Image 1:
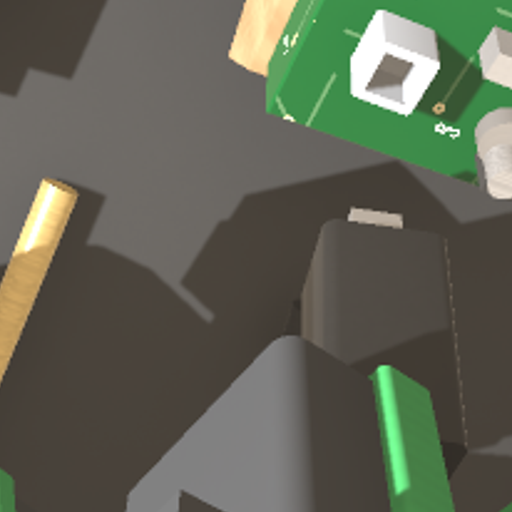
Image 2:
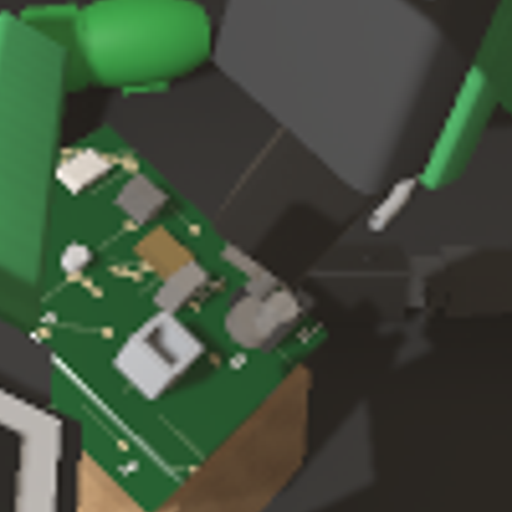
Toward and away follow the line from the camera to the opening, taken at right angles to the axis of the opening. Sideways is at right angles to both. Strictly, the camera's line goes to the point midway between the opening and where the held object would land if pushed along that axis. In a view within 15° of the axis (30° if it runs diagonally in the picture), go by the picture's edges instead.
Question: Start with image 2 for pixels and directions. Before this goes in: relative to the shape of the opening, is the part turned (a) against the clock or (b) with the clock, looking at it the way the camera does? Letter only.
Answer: a
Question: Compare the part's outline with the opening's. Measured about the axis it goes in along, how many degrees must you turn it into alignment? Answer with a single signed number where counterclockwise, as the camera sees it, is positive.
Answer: -12 degrees
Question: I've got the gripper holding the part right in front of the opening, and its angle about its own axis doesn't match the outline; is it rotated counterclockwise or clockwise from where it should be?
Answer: It's rotated 12° counterclockwise from where it should be.
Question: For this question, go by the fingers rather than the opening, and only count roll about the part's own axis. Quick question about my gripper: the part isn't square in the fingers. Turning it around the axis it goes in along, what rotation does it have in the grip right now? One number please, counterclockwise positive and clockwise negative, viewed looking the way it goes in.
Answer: 27°
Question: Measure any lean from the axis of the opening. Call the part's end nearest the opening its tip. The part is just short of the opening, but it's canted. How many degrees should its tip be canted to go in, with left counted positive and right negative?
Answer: -2°
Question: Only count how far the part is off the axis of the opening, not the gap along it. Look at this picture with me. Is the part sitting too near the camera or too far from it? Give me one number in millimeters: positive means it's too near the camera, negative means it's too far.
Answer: +4.2 mm
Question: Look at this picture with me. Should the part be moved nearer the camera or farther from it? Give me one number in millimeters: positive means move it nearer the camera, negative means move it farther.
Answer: -4.2 mm
